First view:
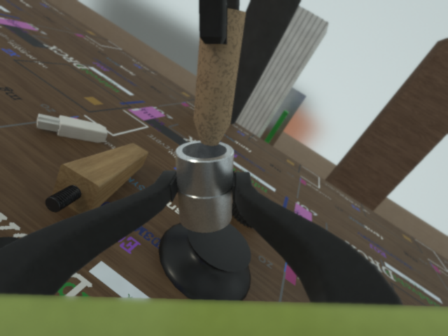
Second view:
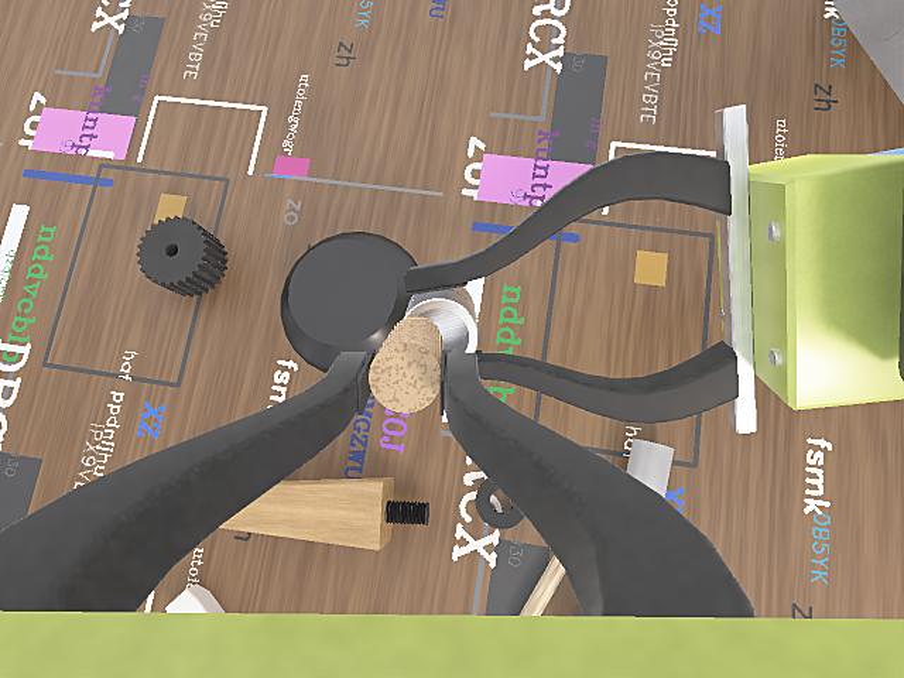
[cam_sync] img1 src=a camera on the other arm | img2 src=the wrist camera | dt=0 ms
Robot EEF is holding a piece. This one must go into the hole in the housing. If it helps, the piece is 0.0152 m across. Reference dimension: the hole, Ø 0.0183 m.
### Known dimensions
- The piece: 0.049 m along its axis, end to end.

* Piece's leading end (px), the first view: (209, 142)
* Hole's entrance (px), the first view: (204, 149)
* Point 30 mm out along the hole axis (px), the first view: (203, 72)
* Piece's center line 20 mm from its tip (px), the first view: (214, 95)
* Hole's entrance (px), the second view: (438, 337)
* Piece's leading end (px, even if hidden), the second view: (417, 337)
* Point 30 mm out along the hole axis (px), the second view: (435, 372)
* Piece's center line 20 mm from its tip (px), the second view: (413, 350)
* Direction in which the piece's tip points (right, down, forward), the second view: [-0.01, -0.18, 0.98]
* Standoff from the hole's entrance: 1.2 mm
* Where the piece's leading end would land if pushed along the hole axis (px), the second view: (417, 336)
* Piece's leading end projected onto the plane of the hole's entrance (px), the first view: (209, 144)
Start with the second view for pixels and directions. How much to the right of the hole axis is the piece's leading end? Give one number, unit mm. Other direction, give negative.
-6.4
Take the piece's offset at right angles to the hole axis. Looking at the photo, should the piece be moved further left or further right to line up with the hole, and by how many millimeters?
Further right, 6.4 mm
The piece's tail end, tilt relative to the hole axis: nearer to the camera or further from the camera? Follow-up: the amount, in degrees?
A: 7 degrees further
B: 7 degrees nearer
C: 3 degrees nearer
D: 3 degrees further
B
